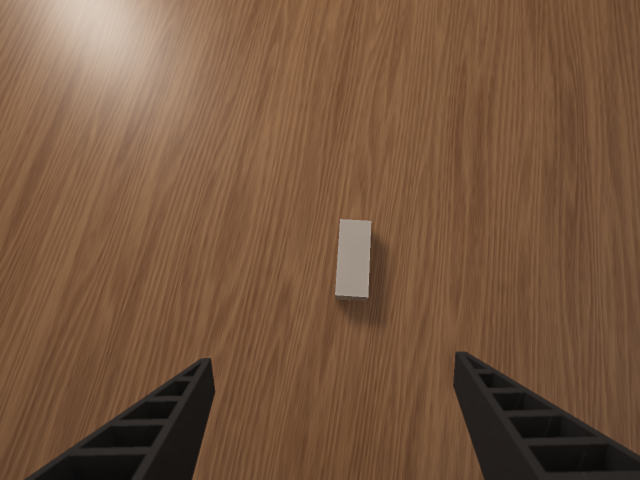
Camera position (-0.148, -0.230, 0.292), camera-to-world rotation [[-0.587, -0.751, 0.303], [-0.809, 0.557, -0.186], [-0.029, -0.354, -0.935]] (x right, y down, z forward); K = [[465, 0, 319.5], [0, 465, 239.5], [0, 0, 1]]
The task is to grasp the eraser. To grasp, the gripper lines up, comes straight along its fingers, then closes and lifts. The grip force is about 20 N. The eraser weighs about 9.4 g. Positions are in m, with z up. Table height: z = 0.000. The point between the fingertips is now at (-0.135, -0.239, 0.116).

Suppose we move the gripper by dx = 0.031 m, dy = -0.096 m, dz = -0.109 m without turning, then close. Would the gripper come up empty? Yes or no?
Yes
